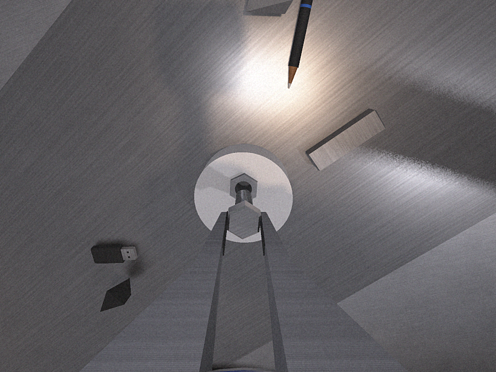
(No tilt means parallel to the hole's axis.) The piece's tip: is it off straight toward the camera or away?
Away, by 2°.
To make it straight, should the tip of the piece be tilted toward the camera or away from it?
The tip should be tilted 2° toward the camera.
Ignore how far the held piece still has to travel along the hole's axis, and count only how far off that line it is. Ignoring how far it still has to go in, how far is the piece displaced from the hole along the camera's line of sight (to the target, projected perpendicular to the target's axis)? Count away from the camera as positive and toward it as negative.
+2.2 mm
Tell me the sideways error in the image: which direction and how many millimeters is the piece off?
Right, 1.2 mm
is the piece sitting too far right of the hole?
yes
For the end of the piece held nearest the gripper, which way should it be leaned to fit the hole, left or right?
left
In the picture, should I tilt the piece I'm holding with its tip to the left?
No
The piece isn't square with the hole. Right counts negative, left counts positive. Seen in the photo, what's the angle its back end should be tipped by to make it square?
2°
